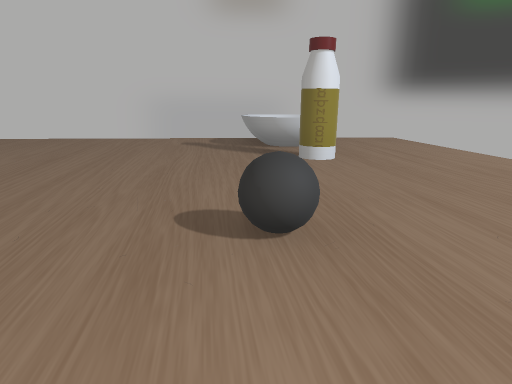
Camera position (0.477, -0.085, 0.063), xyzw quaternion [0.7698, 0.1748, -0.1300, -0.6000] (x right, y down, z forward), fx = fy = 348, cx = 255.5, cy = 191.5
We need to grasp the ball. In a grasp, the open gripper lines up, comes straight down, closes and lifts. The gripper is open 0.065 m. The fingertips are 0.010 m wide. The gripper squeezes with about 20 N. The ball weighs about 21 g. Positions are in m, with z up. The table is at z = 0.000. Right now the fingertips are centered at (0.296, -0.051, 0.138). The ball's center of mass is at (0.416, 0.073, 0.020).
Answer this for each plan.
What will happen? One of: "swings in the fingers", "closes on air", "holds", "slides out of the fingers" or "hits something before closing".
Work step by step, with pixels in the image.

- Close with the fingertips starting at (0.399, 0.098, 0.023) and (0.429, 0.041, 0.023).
Open fingertips: (267, 174) and (278, 205)
Their height above the table: 0.023 m
Way in: clear.
The fingers overlap it by 0.017 m from their tips.
Width at the pads: 0.039 m
Once gripped, the pads press on it about 10° from head-on.
Weight: about 21 g
Center of mass: (278, 192), 0.004 m horizontally from the middle of where it's gripped
The pads can hold that.
Answer: holds
